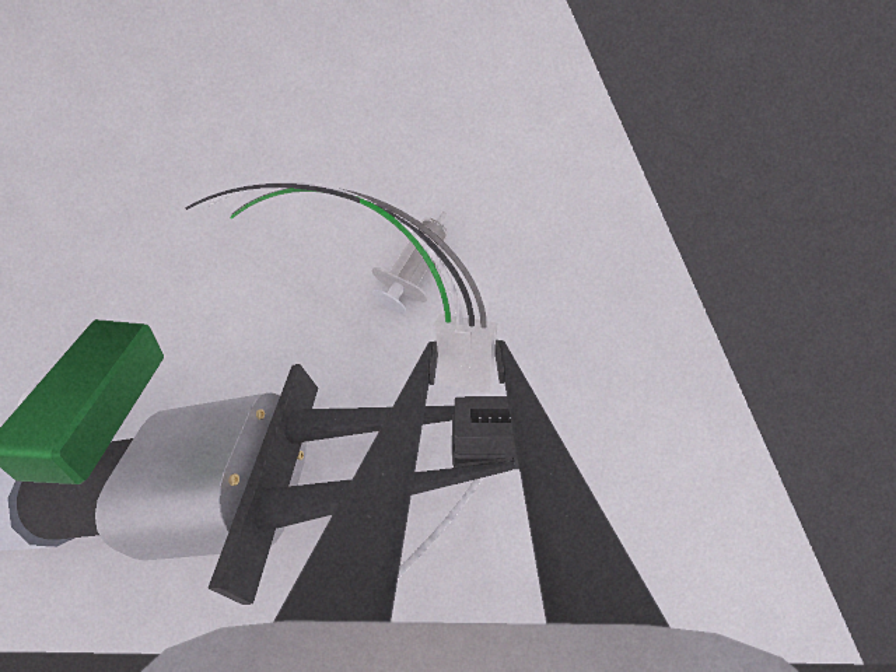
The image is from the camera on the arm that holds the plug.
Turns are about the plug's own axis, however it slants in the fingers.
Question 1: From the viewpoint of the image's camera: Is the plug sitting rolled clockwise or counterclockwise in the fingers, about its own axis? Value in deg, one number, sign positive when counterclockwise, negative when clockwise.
-16

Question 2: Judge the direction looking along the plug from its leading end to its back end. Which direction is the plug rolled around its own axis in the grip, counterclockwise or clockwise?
counterclockwise

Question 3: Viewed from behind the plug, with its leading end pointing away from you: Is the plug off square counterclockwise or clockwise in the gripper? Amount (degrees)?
clockwise, 16°

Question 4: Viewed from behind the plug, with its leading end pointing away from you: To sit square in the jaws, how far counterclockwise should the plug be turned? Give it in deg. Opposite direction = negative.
16
